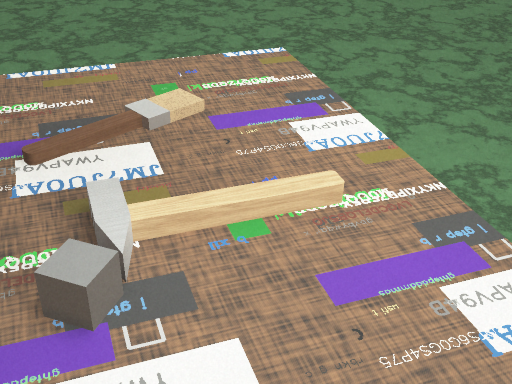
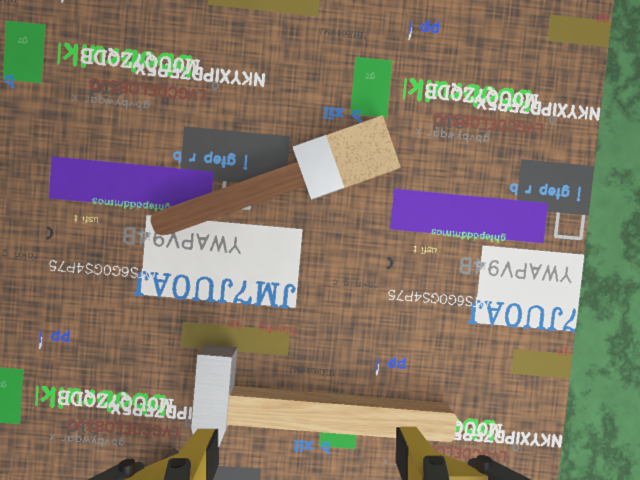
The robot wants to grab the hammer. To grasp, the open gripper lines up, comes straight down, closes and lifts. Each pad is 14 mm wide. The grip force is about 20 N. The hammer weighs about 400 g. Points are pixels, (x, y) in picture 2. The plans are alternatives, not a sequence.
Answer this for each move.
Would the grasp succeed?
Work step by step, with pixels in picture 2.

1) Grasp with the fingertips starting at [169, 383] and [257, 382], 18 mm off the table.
Way in: clear.
The fingers overlap it by 7 mm from their tips.
Width at the pads: 25 mm
Once gripped, the pads press on it about 5° from head-on.
Weight: about 400 g
Center of mass: [227, 402], 19 mm horizontally from the middle of where it's gripped
The pads can hold that.
Answer: Yes.

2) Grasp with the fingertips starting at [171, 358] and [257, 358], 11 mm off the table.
Way in: clear.
The fingers overlap it by 13 mm from their tips.
Width at the pads: 24 mm
Once gripped, the pads press on it head-on.
Weight: about 400 g
Center of mass: [227, 402], 35 mm horizontally from the middle of where it's gripped
The pads can hold that.
Answer: Yes.
